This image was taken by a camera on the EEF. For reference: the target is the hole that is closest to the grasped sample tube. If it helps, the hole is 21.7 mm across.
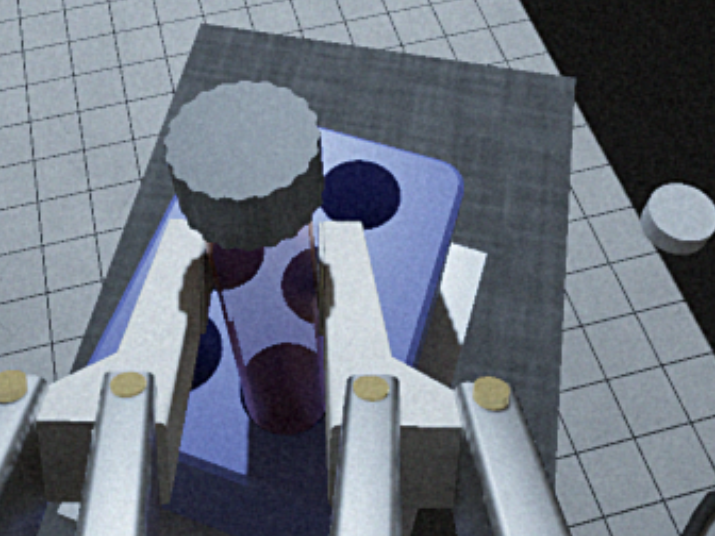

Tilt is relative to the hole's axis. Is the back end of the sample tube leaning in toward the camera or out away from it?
away

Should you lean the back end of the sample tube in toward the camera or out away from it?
toward

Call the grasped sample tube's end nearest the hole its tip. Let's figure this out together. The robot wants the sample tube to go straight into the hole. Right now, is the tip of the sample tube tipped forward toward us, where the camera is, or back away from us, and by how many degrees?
Forward toward us, 5 degrees.

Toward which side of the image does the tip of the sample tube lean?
Right

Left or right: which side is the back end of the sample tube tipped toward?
Left

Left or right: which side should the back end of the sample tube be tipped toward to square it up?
Right

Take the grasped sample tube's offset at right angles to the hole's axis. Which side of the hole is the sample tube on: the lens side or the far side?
the lens side
